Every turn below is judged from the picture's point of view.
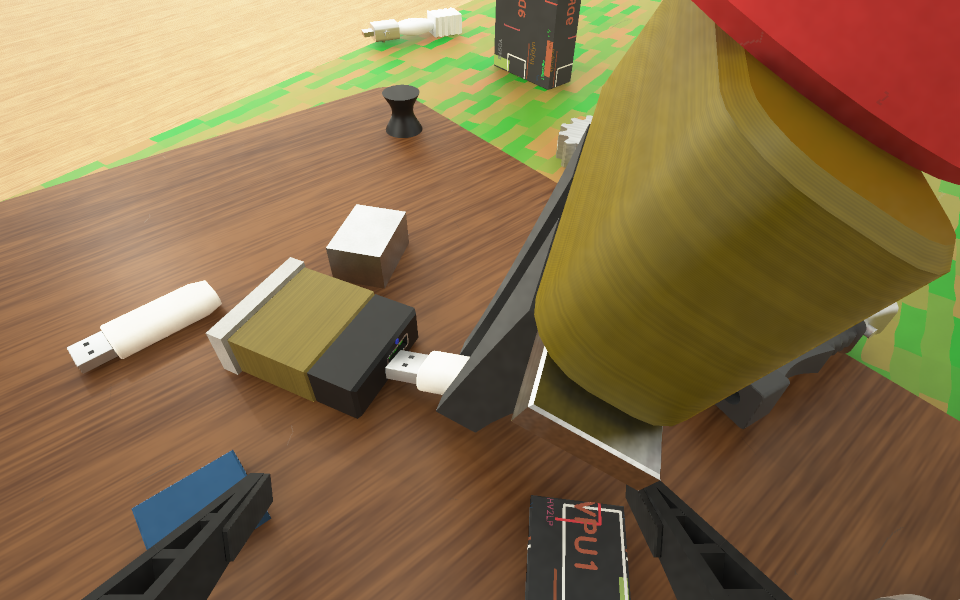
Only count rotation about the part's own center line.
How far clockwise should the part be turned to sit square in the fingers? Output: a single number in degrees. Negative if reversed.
-18
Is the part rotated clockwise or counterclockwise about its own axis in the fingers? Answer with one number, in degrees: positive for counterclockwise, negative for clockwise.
-18
